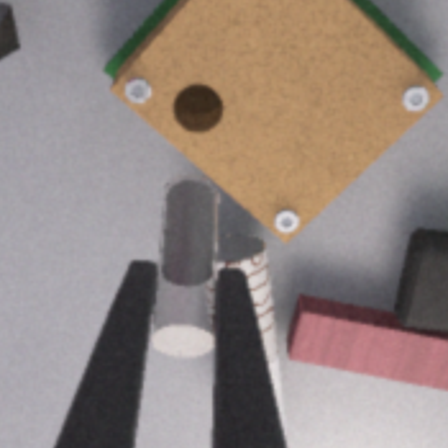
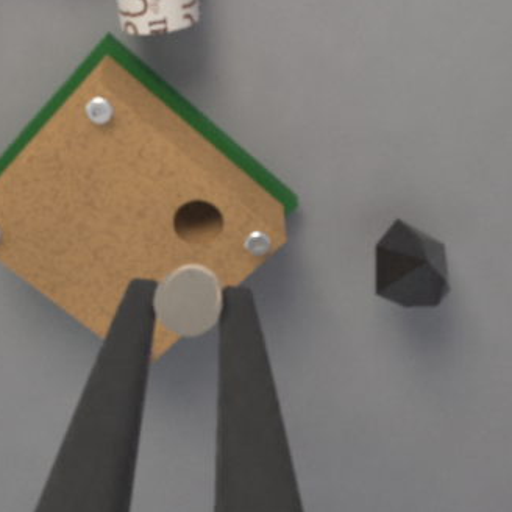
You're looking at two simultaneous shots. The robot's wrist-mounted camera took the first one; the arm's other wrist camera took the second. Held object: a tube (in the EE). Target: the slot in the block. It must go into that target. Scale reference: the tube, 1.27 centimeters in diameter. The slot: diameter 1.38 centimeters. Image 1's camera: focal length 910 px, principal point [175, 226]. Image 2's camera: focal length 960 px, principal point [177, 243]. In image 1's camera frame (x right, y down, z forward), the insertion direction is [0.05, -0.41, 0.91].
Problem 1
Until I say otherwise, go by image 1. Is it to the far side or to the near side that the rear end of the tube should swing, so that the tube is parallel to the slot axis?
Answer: Near side
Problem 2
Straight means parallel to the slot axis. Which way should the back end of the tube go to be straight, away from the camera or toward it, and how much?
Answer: Toward the camera, 28 degrees.
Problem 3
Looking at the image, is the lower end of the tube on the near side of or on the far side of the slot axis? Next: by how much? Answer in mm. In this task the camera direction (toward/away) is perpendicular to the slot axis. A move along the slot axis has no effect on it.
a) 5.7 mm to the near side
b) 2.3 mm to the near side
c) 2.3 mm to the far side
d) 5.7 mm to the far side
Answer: d
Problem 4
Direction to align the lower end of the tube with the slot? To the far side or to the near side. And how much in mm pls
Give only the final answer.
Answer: 5.7 mm to the near side
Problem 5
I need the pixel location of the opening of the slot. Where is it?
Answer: [198, 108]
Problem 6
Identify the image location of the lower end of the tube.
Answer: [190, 191]
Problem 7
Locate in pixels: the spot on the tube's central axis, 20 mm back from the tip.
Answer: [187, 263]
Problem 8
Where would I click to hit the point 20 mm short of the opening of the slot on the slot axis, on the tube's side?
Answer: [196, 132]
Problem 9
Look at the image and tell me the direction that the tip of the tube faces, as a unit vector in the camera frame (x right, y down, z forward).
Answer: [0.05, -0.79, 0.61]
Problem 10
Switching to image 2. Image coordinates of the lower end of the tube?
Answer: [193, 292]
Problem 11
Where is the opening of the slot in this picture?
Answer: [198, 223]
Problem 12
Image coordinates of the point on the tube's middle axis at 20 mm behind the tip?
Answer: [190, 296]
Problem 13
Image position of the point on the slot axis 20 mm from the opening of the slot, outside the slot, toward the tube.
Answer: [195, 258]
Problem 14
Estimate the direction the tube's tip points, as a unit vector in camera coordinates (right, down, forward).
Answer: [0.04, 0.00, 1.00]
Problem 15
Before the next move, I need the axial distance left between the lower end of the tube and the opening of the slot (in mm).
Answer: 45.7
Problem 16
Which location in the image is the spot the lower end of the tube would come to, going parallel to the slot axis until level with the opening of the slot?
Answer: [200, 204]
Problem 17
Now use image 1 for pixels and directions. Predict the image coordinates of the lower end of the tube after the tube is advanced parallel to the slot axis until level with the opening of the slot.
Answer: [196, 128]
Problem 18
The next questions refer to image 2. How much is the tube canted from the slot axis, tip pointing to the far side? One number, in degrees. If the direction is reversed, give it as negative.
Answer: 28
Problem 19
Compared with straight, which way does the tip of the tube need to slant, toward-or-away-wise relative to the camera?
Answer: Toward the camera
